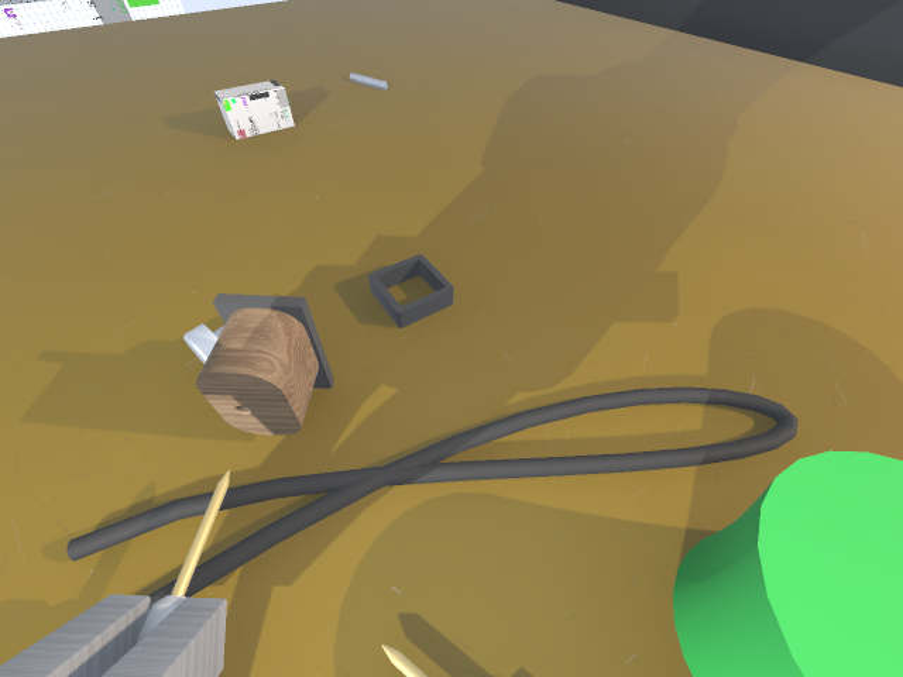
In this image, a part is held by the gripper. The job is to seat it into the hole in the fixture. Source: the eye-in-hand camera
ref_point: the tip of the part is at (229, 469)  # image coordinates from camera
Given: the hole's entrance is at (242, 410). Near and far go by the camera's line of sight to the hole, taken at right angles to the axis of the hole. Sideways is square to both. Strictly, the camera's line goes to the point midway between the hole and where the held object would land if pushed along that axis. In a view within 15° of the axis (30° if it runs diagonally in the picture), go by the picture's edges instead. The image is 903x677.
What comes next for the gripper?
Move the part 3 mm left and 7 mm to the near side. Then guide it straight in.

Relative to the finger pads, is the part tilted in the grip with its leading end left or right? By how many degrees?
0°
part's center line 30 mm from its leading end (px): (179, 589)
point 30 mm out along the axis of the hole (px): (199, 514)
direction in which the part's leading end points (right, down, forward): [0.04, -0.75, 0.65]
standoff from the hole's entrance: 16 mm
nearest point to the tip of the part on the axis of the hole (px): (221, 460)
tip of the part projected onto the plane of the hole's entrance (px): (248, 421)
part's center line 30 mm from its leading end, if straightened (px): (181, 590)
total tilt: 1°
